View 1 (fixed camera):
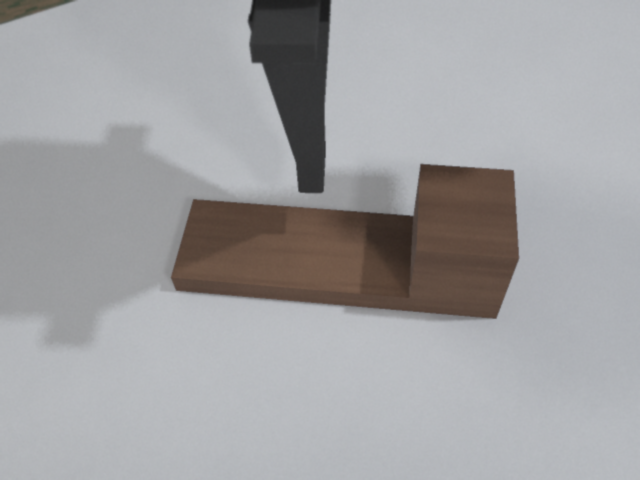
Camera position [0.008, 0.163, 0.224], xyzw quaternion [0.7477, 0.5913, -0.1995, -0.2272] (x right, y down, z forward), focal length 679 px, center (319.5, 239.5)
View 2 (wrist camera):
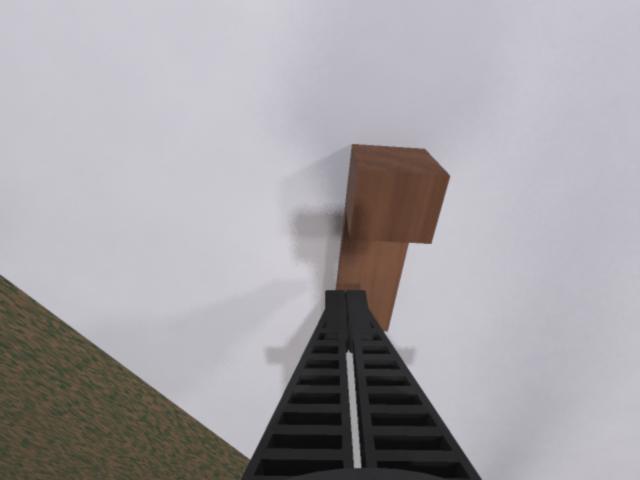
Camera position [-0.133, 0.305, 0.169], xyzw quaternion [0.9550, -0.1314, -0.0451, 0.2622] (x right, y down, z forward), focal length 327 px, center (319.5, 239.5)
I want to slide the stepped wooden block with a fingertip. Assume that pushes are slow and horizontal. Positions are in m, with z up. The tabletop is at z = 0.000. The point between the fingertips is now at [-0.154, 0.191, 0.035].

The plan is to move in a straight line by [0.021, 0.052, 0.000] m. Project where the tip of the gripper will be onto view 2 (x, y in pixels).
[362, 201]

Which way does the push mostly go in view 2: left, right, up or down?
up

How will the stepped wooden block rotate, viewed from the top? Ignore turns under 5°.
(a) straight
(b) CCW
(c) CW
c
